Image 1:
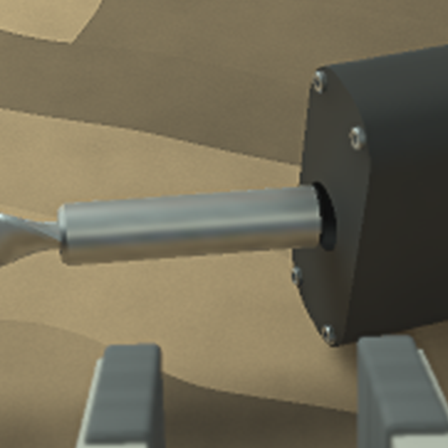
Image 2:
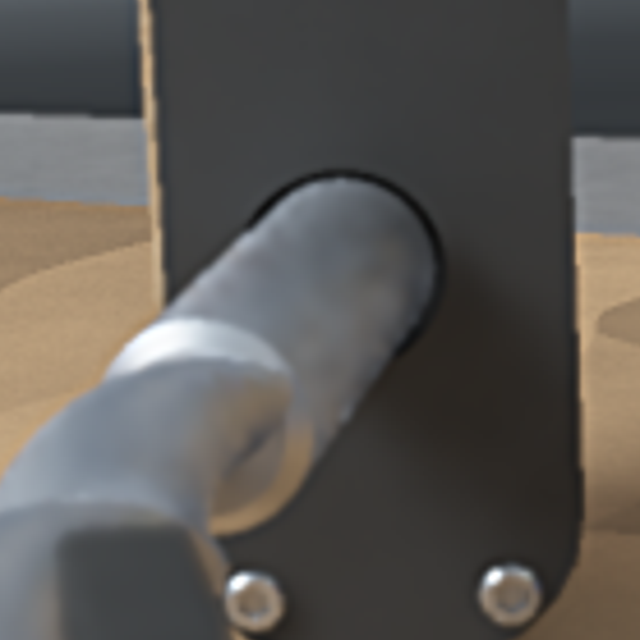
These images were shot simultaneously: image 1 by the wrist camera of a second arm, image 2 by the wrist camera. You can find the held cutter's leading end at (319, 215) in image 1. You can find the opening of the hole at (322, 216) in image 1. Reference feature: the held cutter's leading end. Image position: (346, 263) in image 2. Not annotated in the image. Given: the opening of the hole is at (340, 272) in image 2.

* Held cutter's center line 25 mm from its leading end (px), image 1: (200, 224)
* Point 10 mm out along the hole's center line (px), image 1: (278, 225)
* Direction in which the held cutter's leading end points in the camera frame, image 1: [0.98, -0.08, 0.16]
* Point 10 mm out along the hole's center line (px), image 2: (343, 297)
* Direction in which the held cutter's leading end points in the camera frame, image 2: [0.35, -0.17, 0.92]
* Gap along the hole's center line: 1 mm
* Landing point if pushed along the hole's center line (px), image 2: (346, 260)
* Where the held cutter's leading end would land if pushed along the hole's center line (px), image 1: (323, 214)
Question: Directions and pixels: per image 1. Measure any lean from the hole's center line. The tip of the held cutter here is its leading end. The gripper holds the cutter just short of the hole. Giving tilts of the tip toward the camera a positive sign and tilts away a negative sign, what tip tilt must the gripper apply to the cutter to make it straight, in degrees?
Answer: -7°
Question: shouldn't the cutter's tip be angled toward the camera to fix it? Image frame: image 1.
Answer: no
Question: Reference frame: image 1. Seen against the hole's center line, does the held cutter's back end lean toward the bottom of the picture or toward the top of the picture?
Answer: Up
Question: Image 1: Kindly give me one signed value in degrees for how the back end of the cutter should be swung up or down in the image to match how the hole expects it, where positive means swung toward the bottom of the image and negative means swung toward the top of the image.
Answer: +7°
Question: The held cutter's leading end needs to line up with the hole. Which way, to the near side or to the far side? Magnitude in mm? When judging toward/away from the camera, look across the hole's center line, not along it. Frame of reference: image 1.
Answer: 1 mm to the far side
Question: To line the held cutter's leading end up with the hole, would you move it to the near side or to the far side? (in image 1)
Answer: Far side
